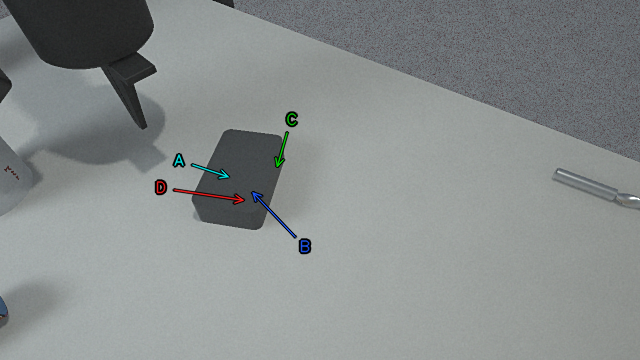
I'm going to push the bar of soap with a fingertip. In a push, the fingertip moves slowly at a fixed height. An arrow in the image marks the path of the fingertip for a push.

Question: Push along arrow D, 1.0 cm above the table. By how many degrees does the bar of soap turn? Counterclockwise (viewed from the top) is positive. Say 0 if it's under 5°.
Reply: 39
